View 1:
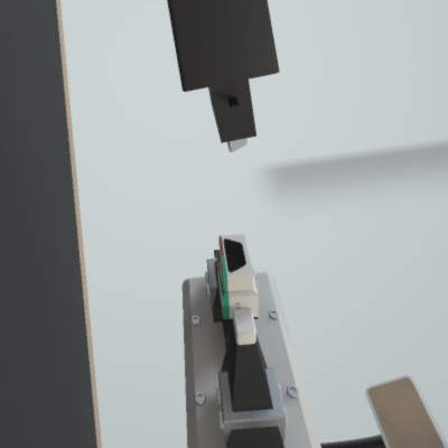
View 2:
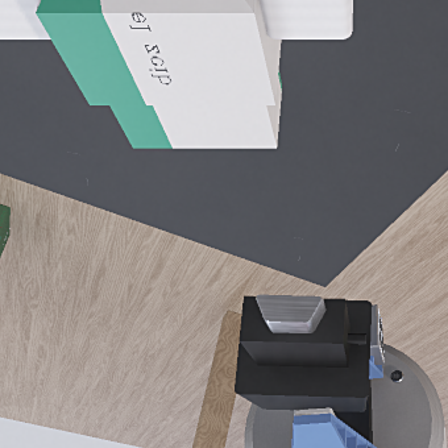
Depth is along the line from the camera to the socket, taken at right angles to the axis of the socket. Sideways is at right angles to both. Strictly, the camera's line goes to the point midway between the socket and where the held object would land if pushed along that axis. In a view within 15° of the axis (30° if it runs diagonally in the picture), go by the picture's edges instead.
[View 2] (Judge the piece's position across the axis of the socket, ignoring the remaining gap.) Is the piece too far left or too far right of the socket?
right

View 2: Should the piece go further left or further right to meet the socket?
left

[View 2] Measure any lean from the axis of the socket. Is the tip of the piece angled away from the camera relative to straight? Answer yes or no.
no

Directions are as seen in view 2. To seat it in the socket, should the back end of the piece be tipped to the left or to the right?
left

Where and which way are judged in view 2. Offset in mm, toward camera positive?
2 mm
